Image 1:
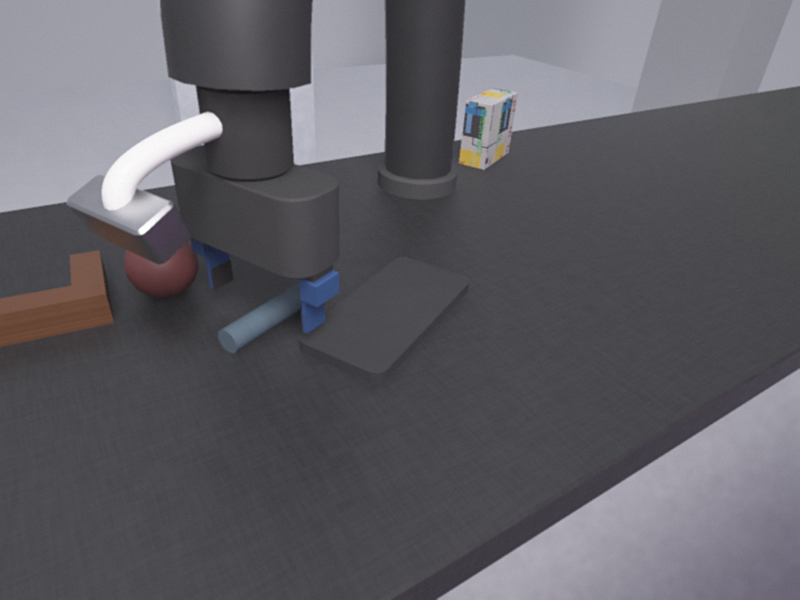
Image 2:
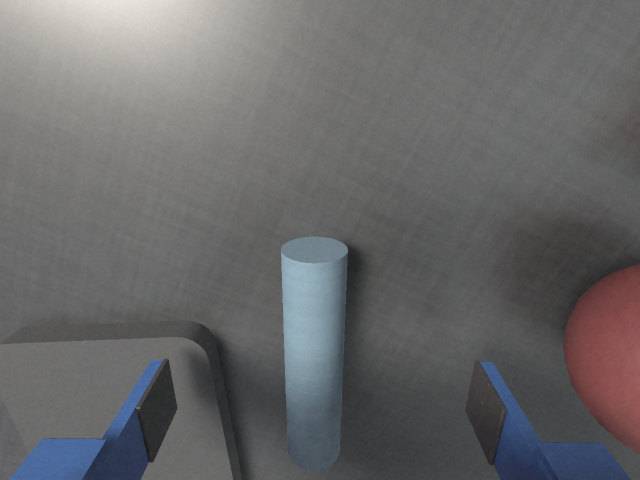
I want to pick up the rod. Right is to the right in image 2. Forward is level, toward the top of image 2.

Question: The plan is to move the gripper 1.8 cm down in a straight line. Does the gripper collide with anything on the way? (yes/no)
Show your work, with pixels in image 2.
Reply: Path of the gripper's tip: (321, 384) to (321, 343)
Height above the table: 1.7 cm to -0.1 cm
After 1.0 cm, a finger hits the phone at (180, 337).
Answer: yes
